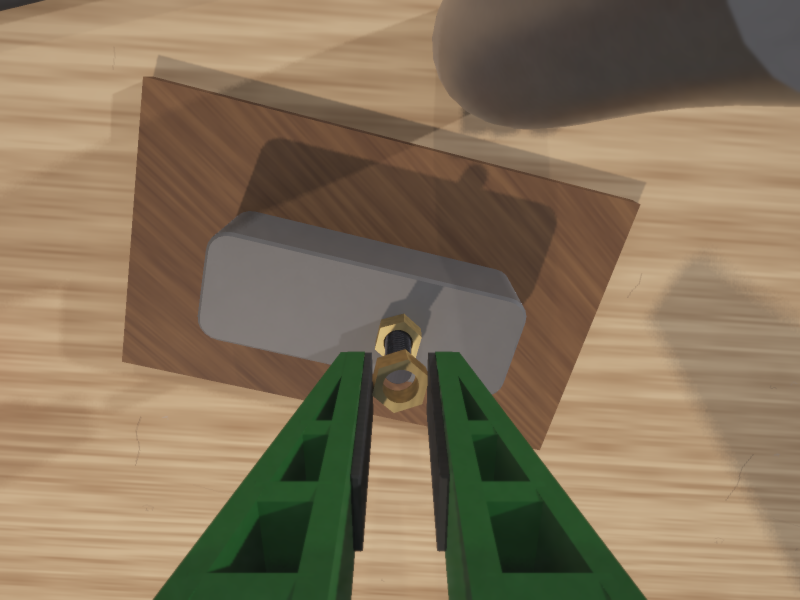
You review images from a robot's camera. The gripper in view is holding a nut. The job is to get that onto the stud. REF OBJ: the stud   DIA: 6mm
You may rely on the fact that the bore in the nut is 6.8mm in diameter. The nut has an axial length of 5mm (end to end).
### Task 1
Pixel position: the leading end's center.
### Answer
(398, 374)
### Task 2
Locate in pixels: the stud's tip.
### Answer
(397, 372)
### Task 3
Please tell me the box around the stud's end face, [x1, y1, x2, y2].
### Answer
[383, 359, 412, 384]
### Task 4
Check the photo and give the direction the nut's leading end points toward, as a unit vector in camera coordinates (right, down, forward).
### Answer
[-0.10, -0.30, 0.95]
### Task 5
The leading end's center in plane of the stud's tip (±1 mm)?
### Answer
No
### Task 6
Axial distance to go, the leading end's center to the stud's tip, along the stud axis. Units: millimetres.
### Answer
6 mm
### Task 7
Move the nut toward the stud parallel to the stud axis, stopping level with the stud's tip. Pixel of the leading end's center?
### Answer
(398, 359)
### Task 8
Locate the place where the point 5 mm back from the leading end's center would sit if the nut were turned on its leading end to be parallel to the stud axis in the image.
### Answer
(398, 388)
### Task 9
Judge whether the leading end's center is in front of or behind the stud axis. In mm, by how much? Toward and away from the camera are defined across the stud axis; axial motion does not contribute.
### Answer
In front, 3 mm
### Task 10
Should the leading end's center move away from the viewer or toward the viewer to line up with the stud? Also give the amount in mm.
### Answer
Away, 3 mm
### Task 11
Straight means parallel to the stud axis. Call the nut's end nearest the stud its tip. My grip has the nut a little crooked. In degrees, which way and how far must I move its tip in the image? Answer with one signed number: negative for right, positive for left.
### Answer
-6°
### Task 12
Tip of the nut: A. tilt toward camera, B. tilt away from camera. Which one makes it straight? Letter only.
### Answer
A
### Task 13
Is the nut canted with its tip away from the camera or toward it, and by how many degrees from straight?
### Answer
Tip away from the camera, 4°
